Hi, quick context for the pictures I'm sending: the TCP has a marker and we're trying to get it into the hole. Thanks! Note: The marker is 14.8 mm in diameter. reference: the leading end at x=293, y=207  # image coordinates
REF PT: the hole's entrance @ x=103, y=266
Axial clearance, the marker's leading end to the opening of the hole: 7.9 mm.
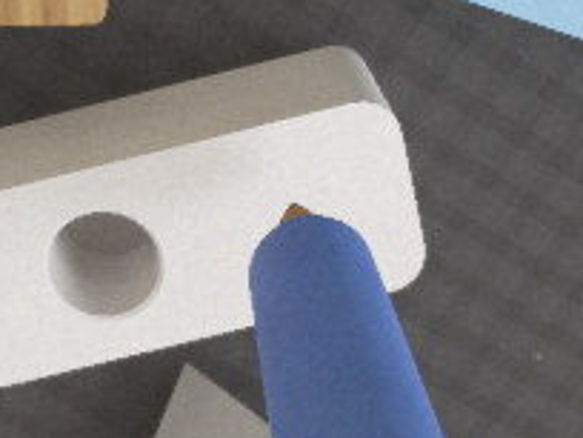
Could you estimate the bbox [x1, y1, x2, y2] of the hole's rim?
[47, 213, 159, 317]

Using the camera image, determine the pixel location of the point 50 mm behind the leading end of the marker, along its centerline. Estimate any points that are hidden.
x=336, y=368

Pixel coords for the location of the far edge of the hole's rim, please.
x=108, y=318

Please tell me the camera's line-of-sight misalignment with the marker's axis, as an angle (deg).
19 degrees

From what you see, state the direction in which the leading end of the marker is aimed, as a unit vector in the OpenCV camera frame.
[-0.07, -0.42, 0.91]

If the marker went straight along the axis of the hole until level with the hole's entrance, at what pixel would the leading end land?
x=289, y=188

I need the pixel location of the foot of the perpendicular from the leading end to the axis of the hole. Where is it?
x=101, y=288

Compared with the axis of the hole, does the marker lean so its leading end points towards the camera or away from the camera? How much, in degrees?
0 degrees

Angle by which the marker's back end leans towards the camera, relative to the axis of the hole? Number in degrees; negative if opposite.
0

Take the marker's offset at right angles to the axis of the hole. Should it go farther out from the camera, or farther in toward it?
Farther out from the camera, 10 mm.

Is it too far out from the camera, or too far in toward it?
Too far in toward the camera, 10 mm.

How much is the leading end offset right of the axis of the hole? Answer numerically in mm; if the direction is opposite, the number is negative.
26

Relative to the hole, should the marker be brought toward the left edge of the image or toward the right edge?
It should be brought toward the left edge.

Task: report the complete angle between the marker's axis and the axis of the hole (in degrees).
0 degrees
